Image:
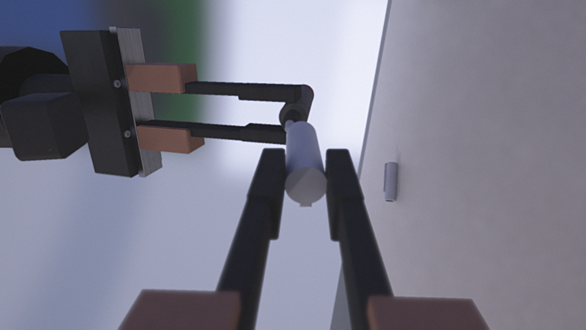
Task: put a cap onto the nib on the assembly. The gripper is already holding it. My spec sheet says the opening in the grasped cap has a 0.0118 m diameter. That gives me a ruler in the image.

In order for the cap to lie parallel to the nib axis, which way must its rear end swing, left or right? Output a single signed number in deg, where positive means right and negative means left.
-7

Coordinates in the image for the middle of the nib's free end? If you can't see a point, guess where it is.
(287, 129)

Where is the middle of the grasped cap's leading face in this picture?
(301, 135)

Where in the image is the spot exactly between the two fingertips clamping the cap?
(305, 167)

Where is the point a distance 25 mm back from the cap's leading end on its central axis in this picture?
(303, 154)

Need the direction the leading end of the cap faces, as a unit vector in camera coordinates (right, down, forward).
[-0.01, -0.43, 0.90]

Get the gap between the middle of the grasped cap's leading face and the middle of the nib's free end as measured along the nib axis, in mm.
2.4 mm

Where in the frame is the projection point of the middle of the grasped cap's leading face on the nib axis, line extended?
(287, 130)

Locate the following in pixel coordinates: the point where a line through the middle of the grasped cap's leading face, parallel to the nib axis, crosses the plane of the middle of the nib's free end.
(301, 134)

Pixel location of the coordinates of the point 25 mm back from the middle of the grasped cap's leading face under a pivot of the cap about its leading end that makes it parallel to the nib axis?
(296, 151)
